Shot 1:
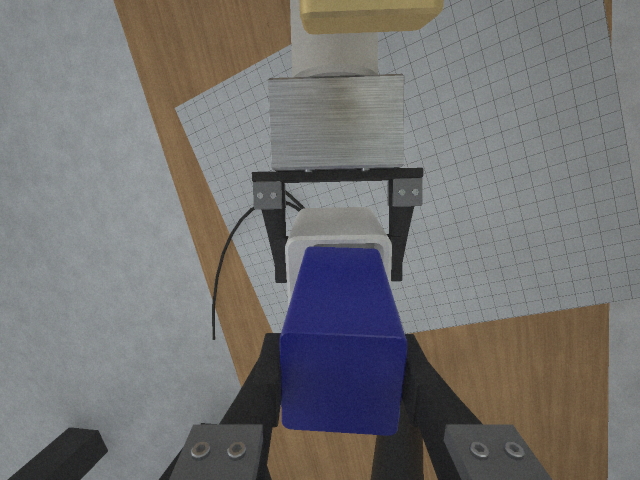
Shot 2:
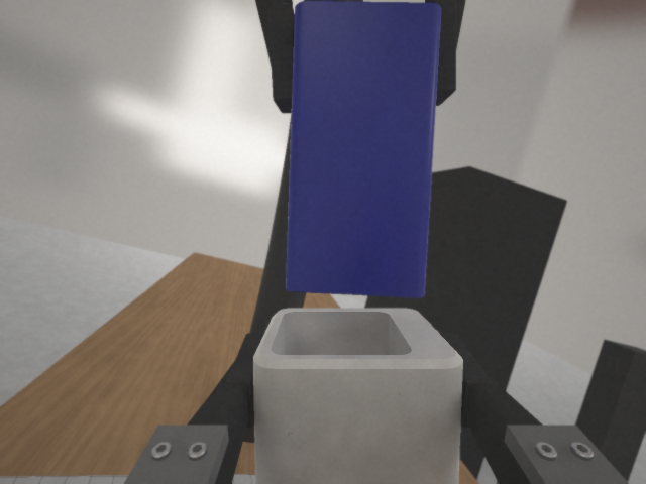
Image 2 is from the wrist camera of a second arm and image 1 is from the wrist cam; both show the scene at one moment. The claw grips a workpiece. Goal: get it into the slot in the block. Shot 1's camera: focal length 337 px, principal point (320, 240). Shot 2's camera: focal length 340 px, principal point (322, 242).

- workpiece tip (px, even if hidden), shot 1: (341, 281)
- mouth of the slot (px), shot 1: (346, 277)
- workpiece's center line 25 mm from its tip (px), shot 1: (341, 303)
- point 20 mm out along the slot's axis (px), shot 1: (348, 292)
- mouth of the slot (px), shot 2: (338, 329)
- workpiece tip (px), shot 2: (351, 282)
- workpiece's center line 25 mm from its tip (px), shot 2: (355, 210)
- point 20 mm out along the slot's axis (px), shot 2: (338, 276)
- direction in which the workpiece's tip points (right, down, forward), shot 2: [-0.04, 1.00, 0.06]
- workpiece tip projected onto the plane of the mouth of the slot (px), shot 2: (351, 335)
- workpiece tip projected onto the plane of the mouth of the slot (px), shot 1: (339, 268)
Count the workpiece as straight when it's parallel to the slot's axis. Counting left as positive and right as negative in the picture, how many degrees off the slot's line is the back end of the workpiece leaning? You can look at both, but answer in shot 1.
2.4°
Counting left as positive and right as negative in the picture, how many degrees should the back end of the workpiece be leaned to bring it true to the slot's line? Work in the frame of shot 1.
-2.4°
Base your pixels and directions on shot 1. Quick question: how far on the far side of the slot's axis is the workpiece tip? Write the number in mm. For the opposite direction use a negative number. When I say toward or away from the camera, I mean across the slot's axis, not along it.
-7
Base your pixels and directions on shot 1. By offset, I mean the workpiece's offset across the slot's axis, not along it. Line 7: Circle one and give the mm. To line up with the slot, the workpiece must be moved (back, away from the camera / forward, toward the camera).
Back, away from the camera, 7 mm
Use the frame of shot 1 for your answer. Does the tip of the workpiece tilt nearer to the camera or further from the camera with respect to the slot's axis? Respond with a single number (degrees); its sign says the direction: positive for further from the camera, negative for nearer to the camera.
-1.4
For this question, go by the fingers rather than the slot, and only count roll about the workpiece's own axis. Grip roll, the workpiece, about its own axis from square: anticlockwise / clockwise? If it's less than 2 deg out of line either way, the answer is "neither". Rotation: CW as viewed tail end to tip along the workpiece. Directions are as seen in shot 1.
neither
